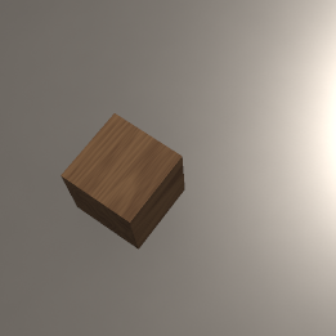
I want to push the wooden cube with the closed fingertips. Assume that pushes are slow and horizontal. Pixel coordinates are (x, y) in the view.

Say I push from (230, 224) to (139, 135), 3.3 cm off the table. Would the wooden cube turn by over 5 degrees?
Yes.
